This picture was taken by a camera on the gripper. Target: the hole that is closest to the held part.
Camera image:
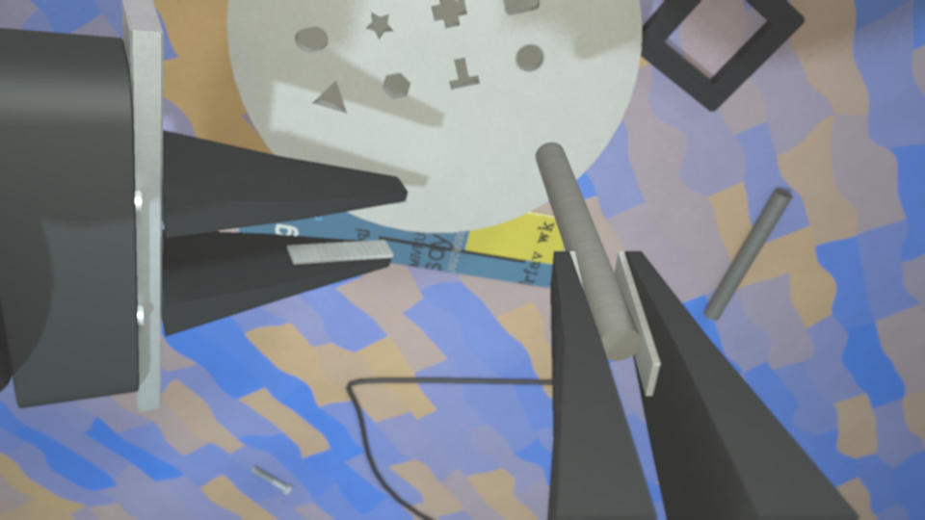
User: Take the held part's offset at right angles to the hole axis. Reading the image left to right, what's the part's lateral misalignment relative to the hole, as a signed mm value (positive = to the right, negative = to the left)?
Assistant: -1.2 mm
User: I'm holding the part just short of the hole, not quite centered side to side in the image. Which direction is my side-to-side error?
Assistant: Leftward.
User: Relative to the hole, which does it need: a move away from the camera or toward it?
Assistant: toward
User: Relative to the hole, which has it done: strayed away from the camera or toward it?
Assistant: away
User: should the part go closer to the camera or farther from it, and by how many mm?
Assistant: closer to the camera, 3.8 mm
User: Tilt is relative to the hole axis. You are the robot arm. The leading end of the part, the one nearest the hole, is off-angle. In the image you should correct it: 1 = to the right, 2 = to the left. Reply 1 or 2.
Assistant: 1
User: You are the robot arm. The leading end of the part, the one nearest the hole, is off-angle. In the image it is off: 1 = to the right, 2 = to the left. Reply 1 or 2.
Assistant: 2
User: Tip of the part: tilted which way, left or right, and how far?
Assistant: 3.1° to the left
